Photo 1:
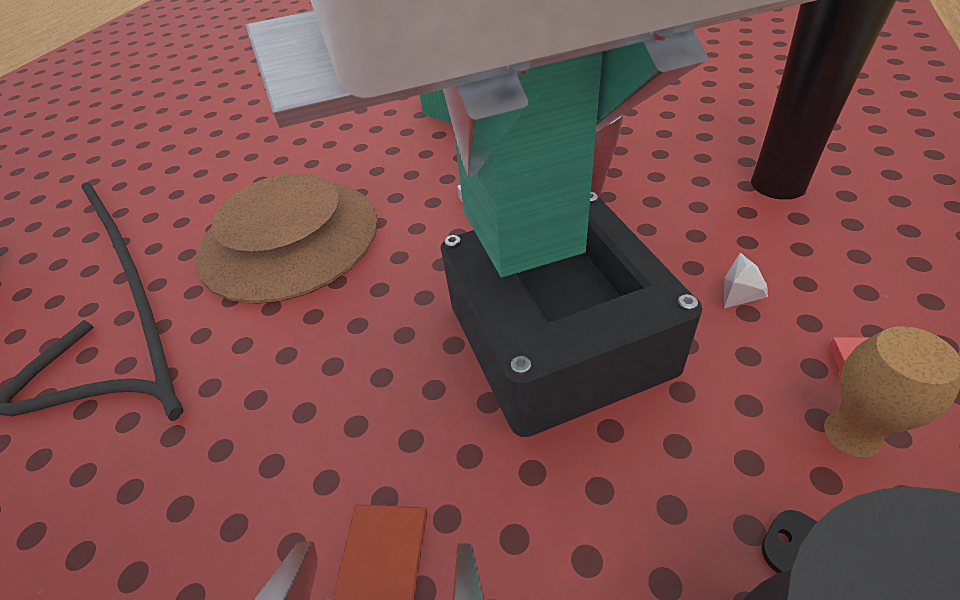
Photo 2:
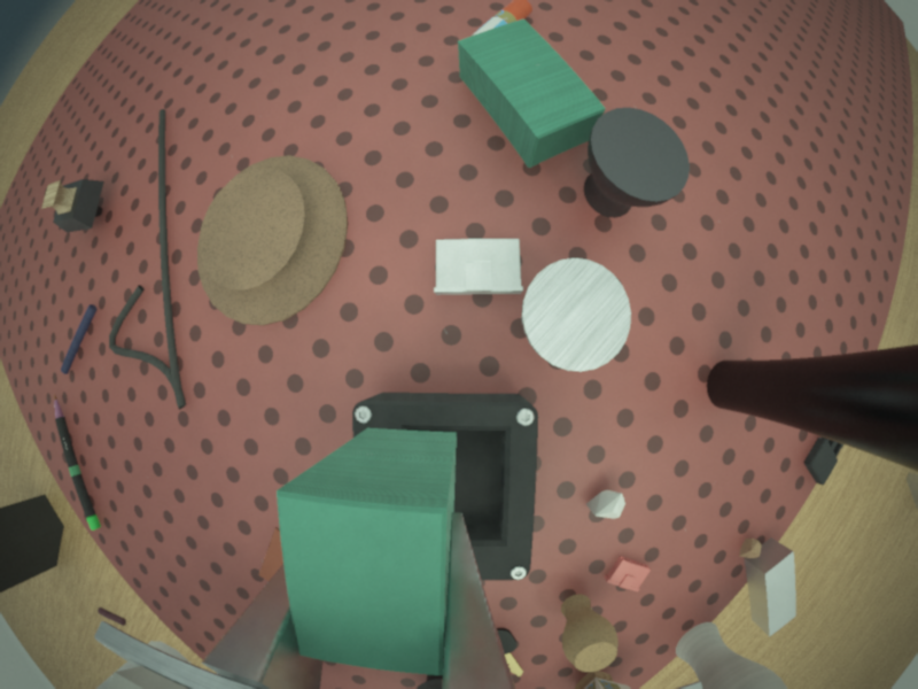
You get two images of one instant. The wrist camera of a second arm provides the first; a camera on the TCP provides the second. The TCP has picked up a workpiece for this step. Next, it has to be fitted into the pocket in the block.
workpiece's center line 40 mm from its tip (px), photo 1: x=518, y=132
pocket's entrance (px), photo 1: x=565, y=260

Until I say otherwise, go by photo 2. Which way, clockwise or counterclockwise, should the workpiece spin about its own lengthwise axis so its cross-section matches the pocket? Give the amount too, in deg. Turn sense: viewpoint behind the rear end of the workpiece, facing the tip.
counterclockwise, 1.6°

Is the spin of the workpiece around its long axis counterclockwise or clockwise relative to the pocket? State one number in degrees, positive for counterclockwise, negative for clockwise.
-1.6
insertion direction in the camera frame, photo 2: [0.04, 0.03, 1.00]
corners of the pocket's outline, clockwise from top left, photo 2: x=406, y=430, x=505, y=431, x=502, y=542, x=408, y=540

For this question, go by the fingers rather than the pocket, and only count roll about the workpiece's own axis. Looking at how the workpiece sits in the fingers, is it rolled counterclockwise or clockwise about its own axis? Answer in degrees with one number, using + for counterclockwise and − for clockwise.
-1.6
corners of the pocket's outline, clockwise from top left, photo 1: x=496, y=239, x=580, y=211, x=644, y=284, x=548, y=319
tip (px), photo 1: x=521, y=232

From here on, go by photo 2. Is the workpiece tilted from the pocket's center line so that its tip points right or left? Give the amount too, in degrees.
left, 1.1°
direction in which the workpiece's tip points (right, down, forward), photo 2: [0.02, 0.04, 1.00]

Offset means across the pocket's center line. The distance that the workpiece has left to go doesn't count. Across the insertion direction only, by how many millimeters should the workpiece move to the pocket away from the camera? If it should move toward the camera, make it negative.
+2.0 mm

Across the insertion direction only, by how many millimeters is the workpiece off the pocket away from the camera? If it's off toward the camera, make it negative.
-2.0 mm
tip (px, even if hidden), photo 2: x=410, y=484
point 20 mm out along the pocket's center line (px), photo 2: x=452, y=508
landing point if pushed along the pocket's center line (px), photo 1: x=522, y=262

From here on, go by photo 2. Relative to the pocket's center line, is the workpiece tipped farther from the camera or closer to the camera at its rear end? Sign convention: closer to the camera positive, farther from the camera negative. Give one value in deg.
1.2
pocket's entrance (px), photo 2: x=455, y=489
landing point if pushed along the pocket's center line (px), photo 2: x=416, y=473

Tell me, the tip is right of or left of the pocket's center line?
left
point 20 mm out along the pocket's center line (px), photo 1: x=567, y=219
